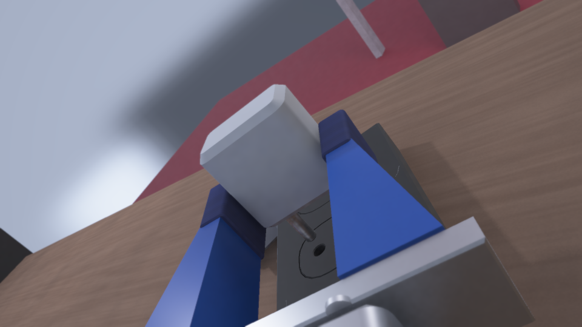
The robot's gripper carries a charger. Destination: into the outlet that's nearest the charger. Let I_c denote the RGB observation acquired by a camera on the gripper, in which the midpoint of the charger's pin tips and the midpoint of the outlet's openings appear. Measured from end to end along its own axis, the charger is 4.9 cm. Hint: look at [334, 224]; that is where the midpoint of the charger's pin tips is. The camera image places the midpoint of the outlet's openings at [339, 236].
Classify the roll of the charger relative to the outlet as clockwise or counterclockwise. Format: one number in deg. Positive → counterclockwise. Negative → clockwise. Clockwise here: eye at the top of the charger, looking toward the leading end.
-4
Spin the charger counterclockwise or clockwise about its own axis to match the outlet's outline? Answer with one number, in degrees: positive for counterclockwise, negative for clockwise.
4
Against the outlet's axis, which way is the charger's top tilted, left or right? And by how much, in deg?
1° left
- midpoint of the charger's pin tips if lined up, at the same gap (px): [324, 218]
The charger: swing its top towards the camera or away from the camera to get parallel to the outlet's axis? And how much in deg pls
1° away
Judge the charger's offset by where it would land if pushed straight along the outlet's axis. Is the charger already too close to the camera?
Yes
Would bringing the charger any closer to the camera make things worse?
Yes
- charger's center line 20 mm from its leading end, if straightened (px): [298, 183]
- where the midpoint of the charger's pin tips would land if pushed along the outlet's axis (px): [350, 242]
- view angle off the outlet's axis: 58°
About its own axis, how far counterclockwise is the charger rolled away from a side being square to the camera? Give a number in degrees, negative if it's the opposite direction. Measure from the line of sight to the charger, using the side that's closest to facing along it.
-21
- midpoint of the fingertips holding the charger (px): [291, 174]
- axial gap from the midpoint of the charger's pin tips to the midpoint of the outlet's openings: 0.97 cm
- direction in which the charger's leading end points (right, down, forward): [0.62, 0.69, 0.37]
